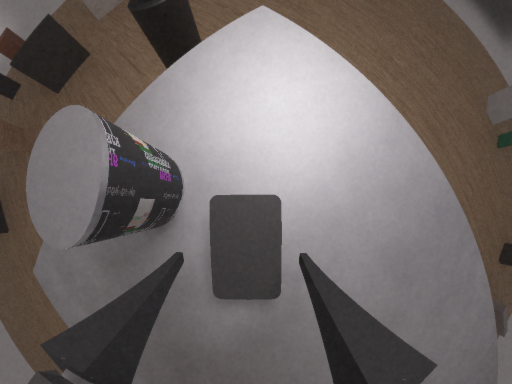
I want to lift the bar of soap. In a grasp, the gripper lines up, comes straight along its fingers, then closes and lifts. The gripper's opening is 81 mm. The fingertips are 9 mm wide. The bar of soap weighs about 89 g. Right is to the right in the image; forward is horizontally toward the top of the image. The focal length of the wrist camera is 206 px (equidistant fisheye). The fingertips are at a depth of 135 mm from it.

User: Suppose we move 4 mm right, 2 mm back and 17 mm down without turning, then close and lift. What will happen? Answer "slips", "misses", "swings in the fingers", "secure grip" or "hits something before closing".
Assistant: secure grip

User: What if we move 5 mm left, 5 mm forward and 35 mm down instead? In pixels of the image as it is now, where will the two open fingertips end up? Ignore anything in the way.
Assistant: (191, 241) and (285, 241)

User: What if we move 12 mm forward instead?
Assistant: (182, 240) and (299, 241)

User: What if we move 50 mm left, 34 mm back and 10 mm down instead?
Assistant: (136, 286) and (229, 296)

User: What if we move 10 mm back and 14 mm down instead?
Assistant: (190, 264) and (294, 265)
